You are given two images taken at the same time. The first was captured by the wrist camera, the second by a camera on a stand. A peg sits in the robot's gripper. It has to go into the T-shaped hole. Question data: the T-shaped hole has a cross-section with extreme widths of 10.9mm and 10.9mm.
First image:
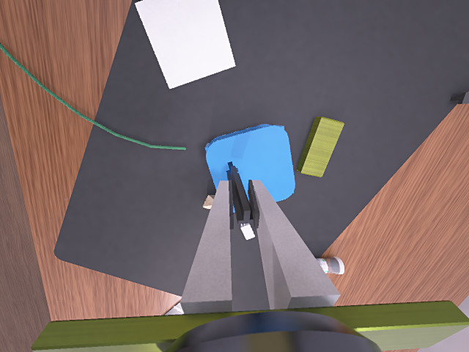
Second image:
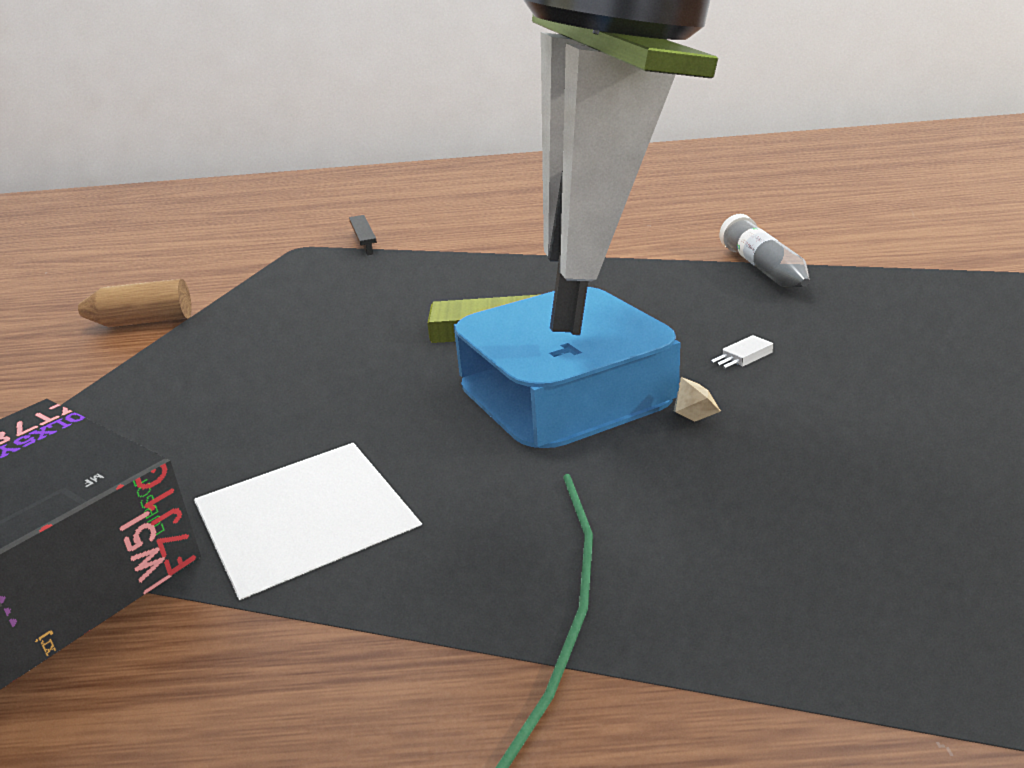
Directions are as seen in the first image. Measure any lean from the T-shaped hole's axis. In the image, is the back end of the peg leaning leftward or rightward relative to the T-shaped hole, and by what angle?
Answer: Rightward, 3°
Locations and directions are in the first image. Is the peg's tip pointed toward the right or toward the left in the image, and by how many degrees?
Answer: Toward the left, 3°
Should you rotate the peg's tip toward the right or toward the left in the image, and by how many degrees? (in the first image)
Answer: Toward the right, 3°
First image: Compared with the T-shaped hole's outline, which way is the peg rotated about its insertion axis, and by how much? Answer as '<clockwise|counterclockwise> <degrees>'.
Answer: clockwise 15
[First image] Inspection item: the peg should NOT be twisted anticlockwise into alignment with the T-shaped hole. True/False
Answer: False
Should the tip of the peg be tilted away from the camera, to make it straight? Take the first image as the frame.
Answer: Yes
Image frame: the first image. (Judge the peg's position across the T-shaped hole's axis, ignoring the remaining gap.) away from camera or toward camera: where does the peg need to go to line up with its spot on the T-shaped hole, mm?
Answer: toward camera, 0.9 mm
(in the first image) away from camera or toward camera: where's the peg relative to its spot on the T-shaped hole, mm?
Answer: away from camera, 0.9 mm
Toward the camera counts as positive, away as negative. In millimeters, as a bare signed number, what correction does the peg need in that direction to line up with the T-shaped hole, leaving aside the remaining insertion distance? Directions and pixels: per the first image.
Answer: 0.9
